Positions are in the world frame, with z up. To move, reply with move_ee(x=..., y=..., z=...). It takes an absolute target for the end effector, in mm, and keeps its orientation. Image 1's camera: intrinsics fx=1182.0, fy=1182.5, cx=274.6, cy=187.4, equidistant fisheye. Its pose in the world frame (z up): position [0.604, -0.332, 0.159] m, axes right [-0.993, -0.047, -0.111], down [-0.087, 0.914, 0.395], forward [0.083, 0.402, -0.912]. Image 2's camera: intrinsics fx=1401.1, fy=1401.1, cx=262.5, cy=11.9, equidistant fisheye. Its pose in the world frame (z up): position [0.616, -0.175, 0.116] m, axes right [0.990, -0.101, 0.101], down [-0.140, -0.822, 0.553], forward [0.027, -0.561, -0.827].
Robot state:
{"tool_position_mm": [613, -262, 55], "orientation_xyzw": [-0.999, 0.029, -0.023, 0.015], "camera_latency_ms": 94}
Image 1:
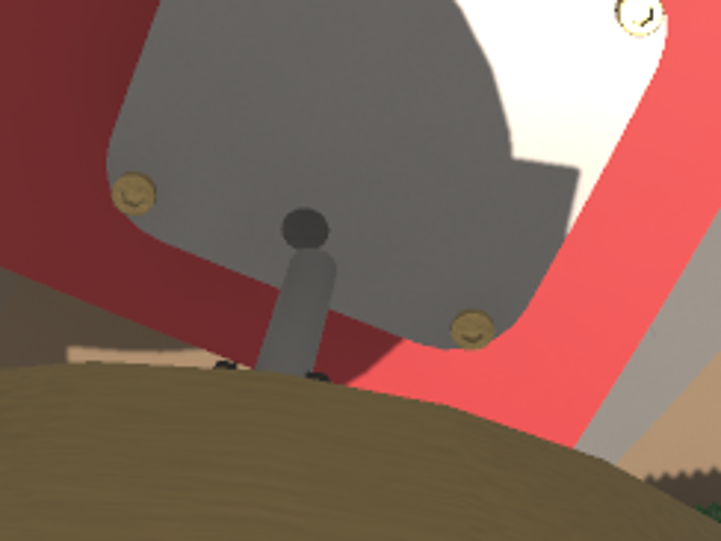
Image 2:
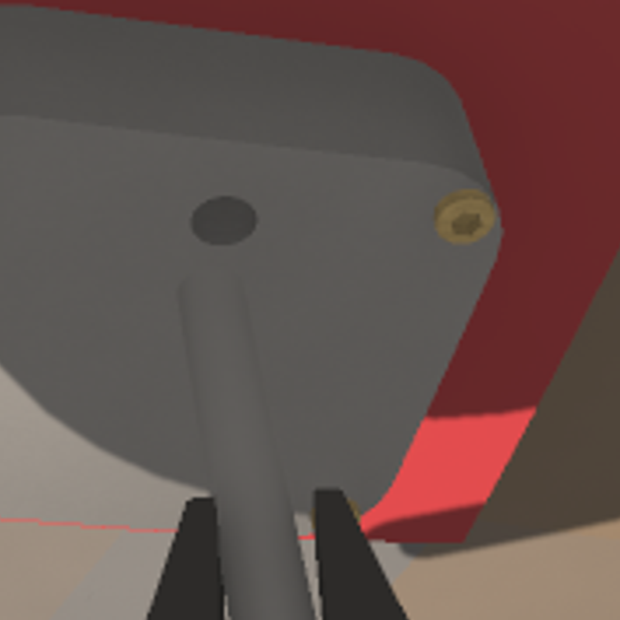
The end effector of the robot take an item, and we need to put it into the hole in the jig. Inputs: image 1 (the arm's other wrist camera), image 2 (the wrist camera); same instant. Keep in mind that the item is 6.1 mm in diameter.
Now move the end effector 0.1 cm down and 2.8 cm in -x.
move_ee(x=585, y=-262, z=54)
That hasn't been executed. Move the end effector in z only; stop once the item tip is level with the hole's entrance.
move_ee(x=613, y=-262, z=45)
